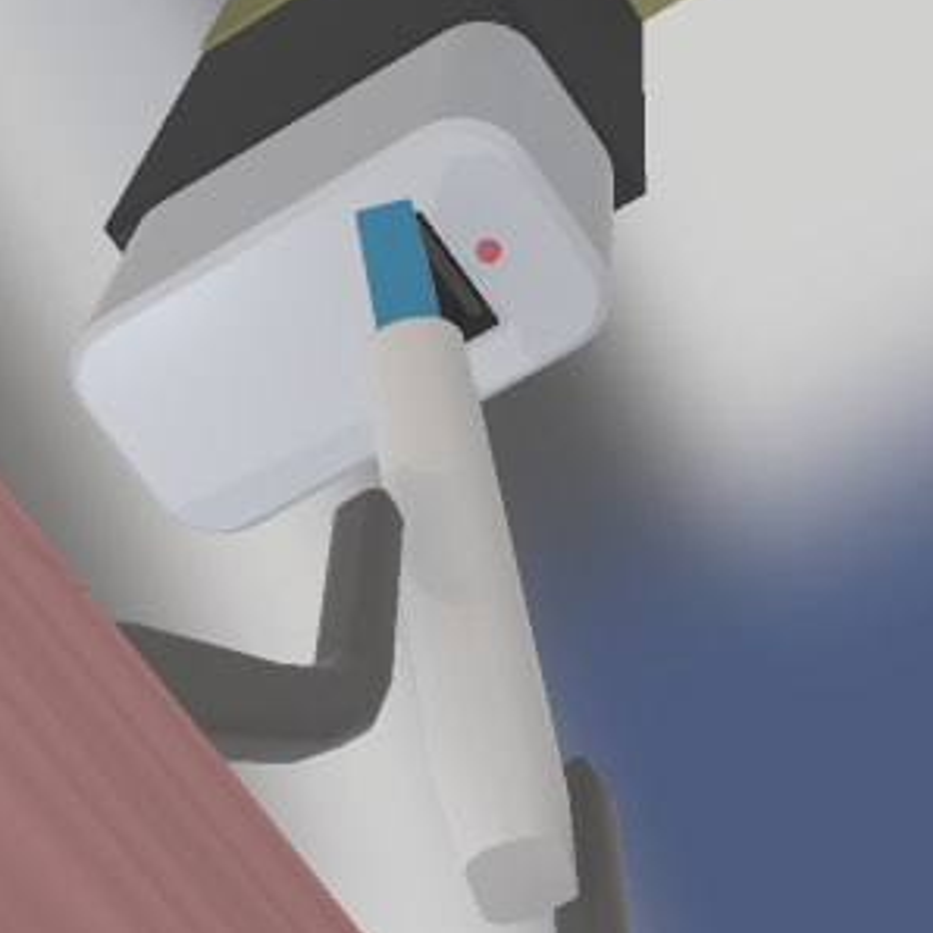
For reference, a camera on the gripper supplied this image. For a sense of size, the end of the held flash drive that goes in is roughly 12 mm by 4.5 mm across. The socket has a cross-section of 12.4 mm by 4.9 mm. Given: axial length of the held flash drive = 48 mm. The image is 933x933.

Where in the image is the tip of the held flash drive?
(394, 246)

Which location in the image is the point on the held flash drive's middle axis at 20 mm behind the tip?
(440, 473)

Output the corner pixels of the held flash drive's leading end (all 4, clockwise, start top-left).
(353, 209), (410, 195), (433, 280), (379, 294)

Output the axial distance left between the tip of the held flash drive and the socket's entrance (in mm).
6.7

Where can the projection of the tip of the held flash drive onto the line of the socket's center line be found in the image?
(428, 320)

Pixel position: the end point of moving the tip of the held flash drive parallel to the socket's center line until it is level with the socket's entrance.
(404, 208)

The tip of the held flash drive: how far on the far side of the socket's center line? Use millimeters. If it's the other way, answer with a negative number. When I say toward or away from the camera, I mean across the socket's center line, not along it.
-5.8

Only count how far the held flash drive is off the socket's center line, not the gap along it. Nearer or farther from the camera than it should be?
nearer

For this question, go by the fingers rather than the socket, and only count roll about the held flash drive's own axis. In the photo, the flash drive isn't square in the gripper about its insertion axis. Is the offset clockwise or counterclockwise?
Clockwise

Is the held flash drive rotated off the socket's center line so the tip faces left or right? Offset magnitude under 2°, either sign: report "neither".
Left

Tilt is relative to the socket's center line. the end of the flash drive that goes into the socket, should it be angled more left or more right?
right

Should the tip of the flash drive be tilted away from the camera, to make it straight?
Yes

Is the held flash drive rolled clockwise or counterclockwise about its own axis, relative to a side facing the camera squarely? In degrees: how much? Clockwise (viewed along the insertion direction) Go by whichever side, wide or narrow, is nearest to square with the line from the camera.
3° counterclockwise

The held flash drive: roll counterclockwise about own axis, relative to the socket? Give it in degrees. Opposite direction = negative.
-24

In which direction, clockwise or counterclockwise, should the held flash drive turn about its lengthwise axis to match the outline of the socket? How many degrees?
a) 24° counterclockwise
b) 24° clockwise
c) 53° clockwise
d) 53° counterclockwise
a

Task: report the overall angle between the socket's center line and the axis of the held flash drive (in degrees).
31
